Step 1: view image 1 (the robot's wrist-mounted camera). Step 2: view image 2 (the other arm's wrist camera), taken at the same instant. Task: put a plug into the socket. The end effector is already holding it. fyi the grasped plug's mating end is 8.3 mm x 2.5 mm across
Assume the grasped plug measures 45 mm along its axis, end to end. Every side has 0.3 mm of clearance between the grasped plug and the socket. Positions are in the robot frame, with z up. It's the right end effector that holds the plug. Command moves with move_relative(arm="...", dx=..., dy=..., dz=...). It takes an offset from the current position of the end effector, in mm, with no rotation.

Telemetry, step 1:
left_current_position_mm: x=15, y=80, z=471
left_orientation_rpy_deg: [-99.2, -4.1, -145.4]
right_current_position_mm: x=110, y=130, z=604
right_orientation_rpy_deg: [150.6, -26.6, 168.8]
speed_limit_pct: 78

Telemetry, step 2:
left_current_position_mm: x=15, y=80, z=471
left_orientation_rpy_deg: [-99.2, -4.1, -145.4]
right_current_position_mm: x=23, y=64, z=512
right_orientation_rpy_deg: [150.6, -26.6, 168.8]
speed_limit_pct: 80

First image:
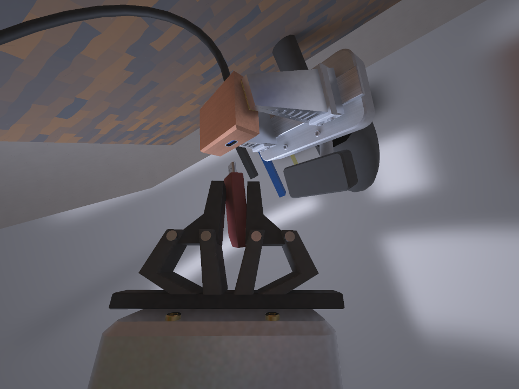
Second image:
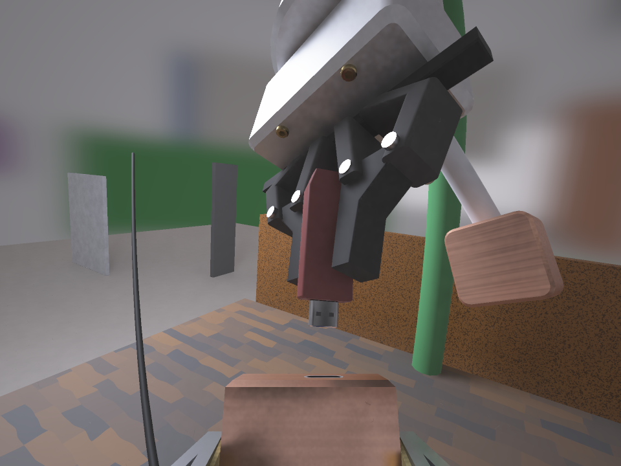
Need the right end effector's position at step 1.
x=110, y=130, z=604
